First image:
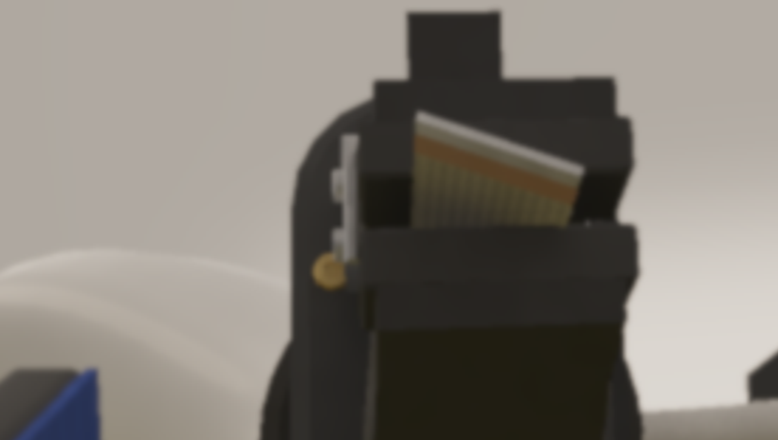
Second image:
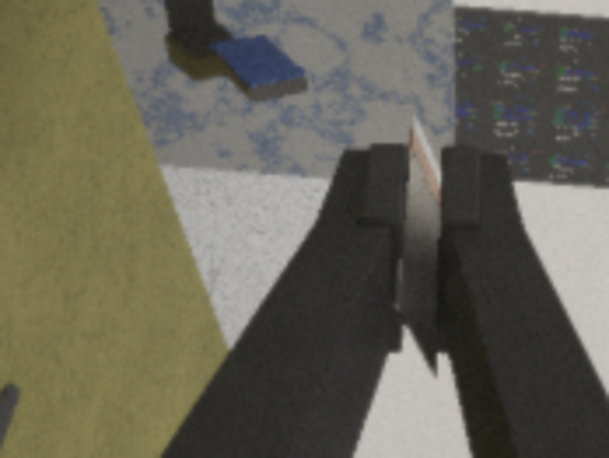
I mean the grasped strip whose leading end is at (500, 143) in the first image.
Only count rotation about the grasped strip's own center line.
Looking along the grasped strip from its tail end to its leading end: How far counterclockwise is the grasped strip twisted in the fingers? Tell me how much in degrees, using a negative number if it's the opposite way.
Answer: 21

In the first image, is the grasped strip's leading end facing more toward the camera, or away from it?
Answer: Toward

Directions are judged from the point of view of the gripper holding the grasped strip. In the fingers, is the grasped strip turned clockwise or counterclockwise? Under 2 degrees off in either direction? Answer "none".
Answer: Counterclockwise
